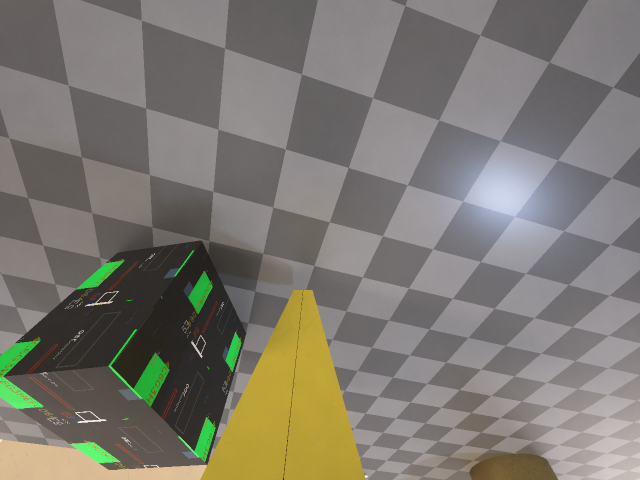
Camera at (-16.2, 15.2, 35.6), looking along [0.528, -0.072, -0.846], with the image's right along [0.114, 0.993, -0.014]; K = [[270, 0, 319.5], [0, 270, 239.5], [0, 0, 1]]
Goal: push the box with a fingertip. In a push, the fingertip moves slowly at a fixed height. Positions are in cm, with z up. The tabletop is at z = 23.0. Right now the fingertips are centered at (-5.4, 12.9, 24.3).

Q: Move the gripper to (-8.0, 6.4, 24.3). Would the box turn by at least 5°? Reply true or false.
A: true

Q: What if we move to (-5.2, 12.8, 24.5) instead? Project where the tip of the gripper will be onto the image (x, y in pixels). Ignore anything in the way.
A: (302, 301)
